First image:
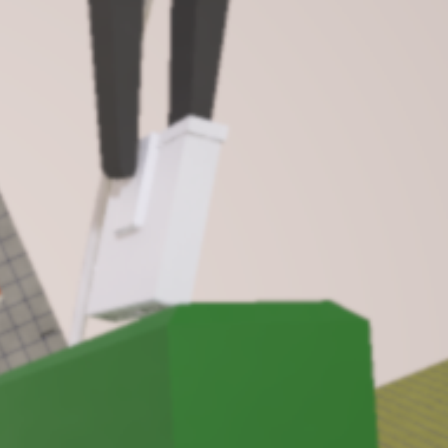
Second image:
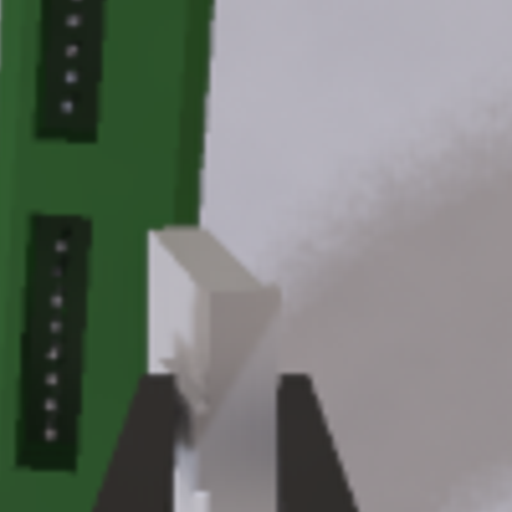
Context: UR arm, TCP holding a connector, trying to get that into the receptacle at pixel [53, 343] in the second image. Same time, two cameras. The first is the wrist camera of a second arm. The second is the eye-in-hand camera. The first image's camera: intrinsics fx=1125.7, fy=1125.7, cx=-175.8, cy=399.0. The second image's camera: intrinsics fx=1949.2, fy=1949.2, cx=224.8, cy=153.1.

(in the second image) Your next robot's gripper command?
Tilt the connector's rear end 13° left and 4° up in the image, pivoting on its leading end. Roll it 4° clockwise, as seen from its rear end. Move the connector 11 mm left. Then slide it straight in.
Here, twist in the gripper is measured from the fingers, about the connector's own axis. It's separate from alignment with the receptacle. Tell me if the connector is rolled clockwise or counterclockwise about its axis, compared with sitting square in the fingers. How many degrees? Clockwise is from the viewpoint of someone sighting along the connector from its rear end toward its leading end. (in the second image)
0°
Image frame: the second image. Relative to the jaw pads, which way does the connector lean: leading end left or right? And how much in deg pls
Left, 13°
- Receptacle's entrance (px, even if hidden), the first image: [59, 362]
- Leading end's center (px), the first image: [133, 313]
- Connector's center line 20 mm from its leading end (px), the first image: [160, 175]
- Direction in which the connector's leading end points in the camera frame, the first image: [-0.20, 0.98, -0.05]
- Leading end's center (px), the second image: [176, 355]
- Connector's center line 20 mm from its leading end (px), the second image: [229, 429]
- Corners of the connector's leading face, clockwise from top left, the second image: [148, 229], [205, 226], [204, 478], [148, 483]
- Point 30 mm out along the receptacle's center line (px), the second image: [18, 432]
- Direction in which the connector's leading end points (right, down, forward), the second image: [-0.23, -0.18, 0.96]
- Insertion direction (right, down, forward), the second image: [0.00, -0.13, 0.99]
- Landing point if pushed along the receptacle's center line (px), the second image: [178, 338]
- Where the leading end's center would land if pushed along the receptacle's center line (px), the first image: [136, 361]
